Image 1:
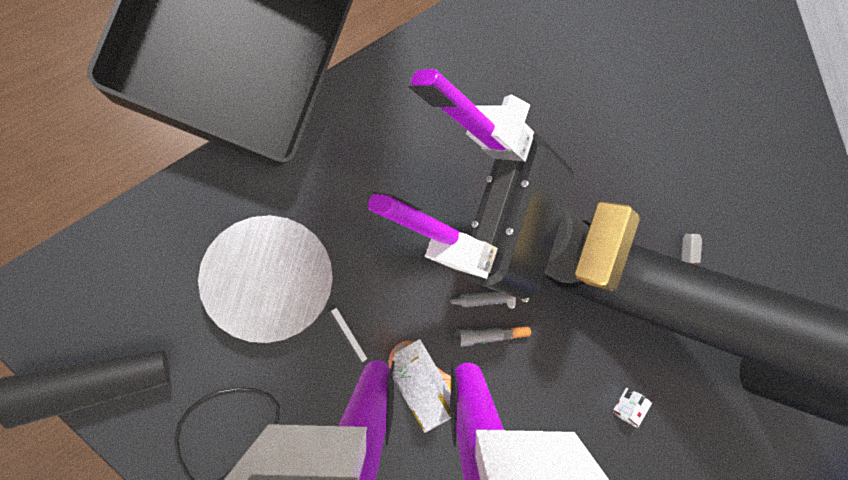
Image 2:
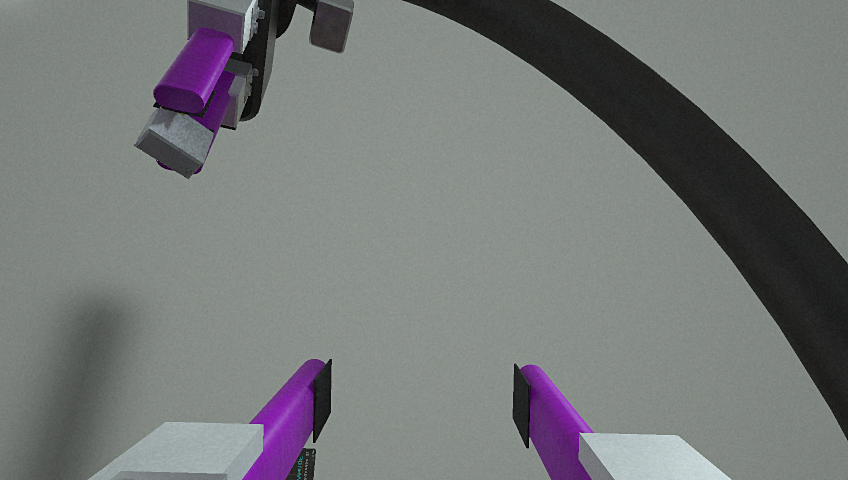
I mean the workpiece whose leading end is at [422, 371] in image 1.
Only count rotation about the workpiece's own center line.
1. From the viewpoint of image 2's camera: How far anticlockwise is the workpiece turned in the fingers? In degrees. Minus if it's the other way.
-31
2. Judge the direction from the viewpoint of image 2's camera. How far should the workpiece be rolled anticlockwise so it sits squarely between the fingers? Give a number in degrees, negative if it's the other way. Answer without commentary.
31
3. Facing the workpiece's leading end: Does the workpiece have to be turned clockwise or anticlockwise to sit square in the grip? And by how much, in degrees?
31 degrees anticlockwise
